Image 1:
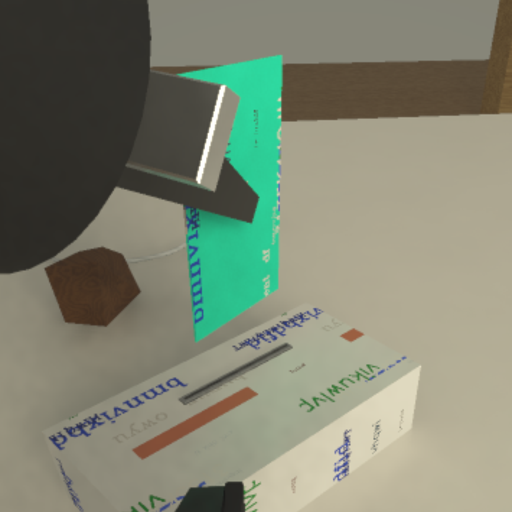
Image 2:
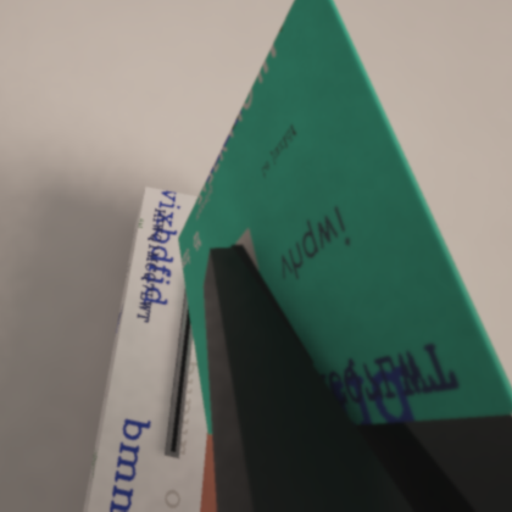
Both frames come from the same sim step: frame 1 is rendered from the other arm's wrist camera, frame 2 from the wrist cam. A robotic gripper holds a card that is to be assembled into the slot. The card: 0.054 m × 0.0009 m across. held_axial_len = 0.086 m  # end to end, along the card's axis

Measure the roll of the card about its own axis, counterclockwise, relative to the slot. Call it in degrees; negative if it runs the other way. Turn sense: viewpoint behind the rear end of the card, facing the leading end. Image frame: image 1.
15
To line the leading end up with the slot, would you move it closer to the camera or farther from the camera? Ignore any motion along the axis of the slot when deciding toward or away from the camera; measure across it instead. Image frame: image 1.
Closer
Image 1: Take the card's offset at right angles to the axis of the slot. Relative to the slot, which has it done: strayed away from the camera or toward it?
away
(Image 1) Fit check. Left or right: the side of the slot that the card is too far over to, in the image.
Right
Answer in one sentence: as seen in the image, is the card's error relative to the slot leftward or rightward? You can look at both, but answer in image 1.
Its error is rightward.
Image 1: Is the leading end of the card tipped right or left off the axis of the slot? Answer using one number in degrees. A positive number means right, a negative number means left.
-3
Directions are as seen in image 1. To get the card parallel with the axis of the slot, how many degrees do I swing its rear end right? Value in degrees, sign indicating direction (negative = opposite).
-3
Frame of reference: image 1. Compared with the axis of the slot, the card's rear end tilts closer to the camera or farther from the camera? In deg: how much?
Farther, 2°
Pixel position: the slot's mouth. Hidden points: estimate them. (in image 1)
[238, 370]
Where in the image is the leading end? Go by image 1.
[239, 313]
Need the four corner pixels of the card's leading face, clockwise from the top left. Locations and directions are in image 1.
[197, 340], [274, 289], [276, 290], [199, 341]
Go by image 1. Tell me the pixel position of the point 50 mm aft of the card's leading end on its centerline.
[235, 184]
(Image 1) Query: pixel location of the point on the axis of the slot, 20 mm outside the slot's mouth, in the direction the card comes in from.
[234, 329]
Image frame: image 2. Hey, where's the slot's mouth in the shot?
[184, 357]
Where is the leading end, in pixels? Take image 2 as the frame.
[192, 326]
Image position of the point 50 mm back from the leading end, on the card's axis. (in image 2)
[259, 258]
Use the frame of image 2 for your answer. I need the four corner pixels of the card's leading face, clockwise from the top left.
[178, 242], [181, 242], [210, 428], [206, 428]
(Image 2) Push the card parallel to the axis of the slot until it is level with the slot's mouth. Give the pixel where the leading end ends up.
[176, 339]
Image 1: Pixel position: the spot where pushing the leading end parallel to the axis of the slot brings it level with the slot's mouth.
[243, 361]
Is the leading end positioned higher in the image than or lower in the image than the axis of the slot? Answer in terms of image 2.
Higher
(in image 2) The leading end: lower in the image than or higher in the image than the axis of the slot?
Higher
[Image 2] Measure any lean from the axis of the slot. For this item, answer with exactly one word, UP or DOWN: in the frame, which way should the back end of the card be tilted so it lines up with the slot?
DOWN
